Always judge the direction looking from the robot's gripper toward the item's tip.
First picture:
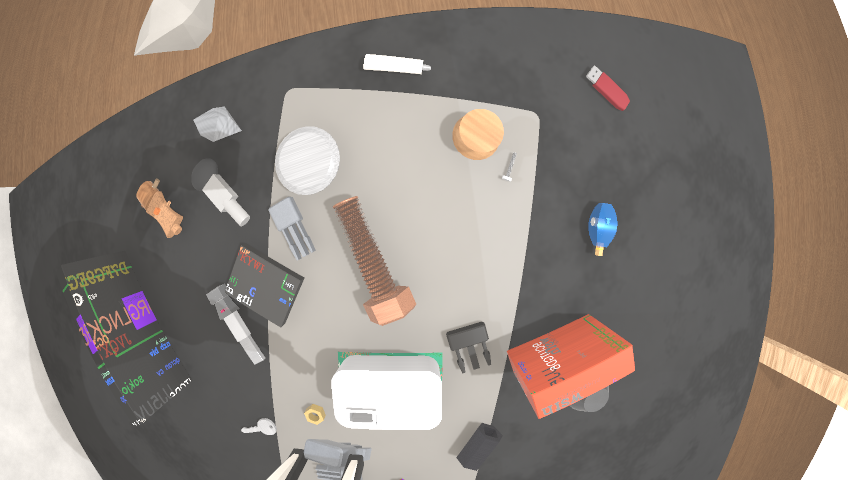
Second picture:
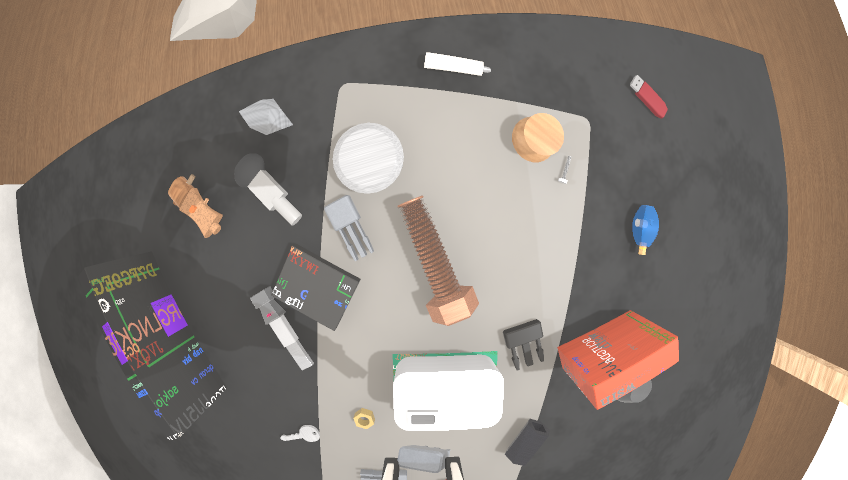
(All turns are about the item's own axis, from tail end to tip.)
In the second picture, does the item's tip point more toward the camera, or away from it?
Away
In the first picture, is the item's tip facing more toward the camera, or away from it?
Away
